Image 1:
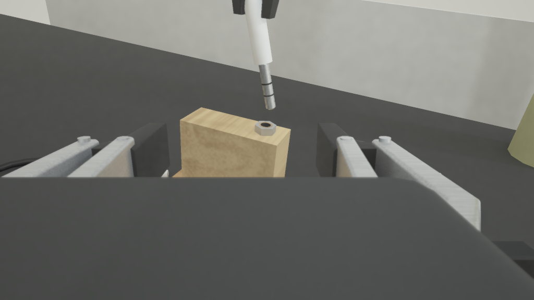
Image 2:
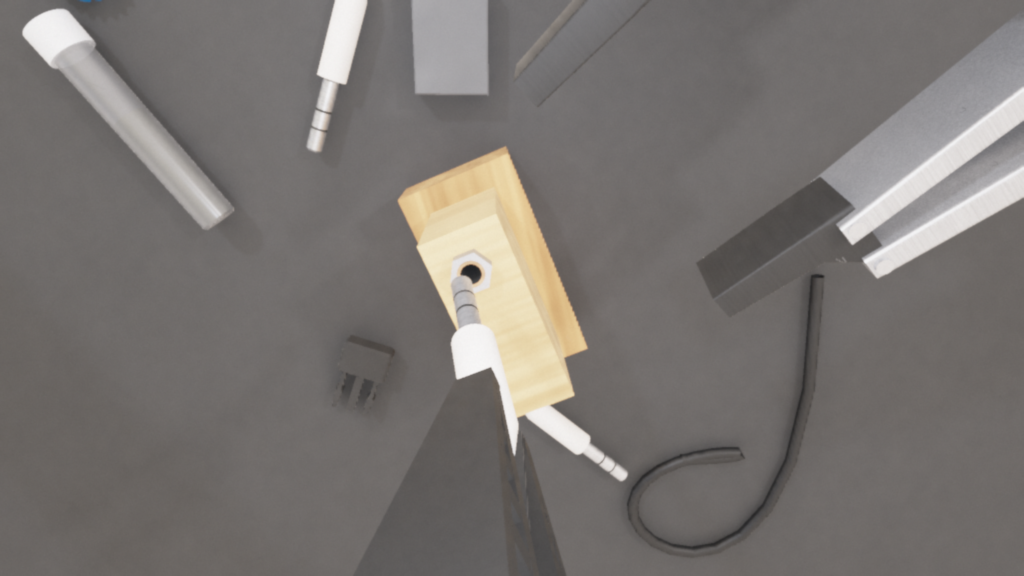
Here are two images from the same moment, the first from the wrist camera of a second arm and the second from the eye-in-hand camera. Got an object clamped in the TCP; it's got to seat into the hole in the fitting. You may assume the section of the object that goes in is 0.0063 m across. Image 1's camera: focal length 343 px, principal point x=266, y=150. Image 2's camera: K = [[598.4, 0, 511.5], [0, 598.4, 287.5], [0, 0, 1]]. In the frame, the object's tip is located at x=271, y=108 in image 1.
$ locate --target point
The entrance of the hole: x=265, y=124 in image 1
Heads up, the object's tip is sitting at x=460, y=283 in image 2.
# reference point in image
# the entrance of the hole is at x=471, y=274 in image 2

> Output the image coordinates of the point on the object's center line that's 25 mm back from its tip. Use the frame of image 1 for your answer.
x=264, y=70
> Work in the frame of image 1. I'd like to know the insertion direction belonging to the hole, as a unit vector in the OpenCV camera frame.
[-0.09, 0.87, 0.48]
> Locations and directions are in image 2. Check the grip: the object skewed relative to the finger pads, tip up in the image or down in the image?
up
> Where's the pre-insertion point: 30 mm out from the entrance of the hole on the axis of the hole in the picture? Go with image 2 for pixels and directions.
x=468, y=308
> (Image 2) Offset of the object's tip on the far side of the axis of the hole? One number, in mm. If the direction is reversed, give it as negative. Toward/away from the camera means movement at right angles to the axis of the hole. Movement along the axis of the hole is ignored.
-0.5
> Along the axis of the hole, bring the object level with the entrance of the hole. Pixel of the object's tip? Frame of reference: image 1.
x=269, y=124
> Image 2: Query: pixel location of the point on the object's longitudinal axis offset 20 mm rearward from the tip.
x=468, y=320
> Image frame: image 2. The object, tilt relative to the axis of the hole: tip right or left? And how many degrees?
10° left
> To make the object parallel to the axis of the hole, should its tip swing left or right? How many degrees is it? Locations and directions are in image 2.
10° right
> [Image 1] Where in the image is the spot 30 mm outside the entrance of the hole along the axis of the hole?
x=269, y=80
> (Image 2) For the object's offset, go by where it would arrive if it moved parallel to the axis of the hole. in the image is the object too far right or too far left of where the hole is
too far left
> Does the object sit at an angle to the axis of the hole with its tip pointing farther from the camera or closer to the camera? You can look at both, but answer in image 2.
closer
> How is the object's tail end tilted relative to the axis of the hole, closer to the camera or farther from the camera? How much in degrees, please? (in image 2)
11° farther
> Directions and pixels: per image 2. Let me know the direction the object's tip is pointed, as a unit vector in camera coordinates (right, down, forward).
[-0.18, -0.51, 0.84]
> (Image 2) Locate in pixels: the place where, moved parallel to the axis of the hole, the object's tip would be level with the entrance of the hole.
x=462, y=272
